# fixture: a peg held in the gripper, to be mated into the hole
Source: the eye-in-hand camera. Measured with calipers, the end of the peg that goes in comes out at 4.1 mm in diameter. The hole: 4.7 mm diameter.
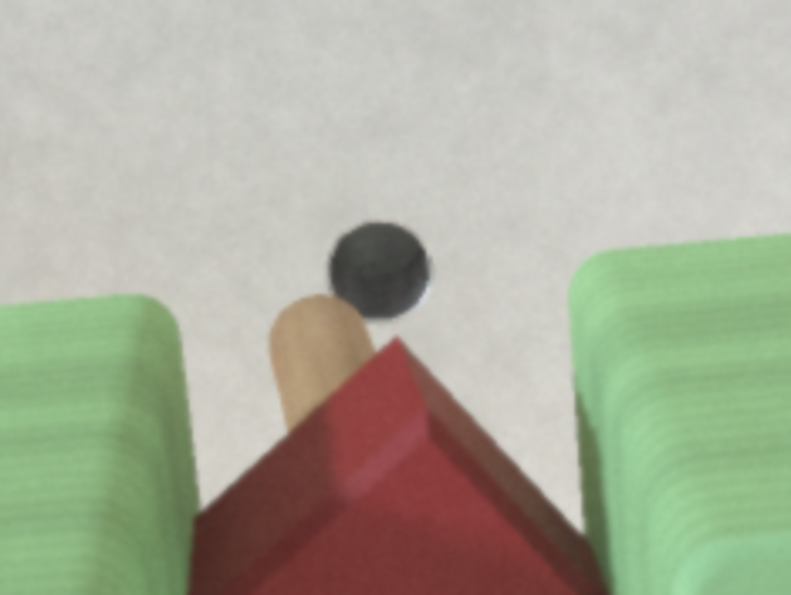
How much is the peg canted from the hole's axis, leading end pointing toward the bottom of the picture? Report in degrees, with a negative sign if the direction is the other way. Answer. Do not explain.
1
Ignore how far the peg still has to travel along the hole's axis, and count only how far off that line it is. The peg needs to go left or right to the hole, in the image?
Right
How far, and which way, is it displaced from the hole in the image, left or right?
3.1 mm left
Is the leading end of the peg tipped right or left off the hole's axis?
Left
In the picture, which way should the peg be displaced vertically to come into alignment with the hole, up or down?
Down
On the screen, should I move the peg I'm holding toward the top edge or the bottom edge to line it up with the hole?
bottom
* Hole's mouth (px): (379, 272)
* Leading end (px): (318, 342)
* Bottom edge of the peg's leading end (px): (318, 392)
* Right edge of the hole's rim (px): (429, 272)
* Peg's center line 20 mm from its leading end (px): (362, 484)
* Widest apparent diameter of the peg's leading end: 101 px
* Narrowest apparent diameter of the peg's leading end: 98 px
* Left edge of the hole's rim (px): (329, 273)
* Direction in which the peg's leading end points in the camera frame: [-0.10, -0.34, 0.94]
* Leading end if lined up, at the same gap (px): (396, 395)
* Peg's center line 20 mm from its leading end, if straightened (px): (325, 497)
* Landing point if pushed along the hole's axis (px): (312, 226)
